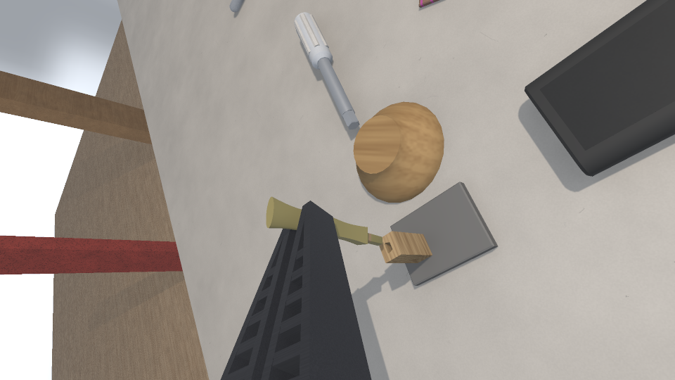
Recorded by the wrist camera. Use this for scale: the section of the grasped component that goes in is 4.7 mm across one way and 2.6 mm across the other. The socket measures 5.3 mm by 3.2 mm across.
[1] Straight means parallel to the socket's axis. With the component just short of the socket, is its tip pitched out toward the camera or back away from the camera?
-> Back away from the camera

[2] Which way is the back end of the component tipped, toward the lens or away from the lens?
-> Toward the lens

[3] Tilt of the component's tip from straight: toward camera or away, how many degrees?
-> Away, 2°

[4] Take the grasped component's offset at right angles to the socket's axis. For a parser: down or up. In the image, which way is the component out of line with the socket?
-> up

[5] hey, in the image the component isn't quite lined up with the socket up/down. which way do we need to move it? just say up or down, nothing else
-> down

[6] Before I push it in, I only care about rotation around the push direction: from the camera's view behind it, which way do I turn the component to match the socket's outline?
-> Counterclockwise

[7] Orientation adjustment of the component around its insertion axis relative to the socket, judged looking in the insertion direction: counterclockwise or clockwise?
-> counterclockwise

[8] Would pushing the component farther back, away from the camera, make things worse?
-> Yes

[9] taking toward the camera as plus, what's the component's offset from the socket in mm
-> -1 mm

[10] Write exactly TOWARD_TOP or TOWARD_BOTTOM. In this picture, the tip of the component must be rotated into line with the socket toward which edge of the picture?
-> TOWARD_TOP

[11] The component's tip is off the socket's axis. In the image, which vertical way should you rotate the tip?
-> Up

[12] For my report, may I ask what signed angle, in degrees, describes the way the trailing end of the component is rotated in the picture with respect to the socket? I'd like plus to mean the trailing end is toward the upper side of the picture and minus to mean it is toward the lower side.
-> +6°
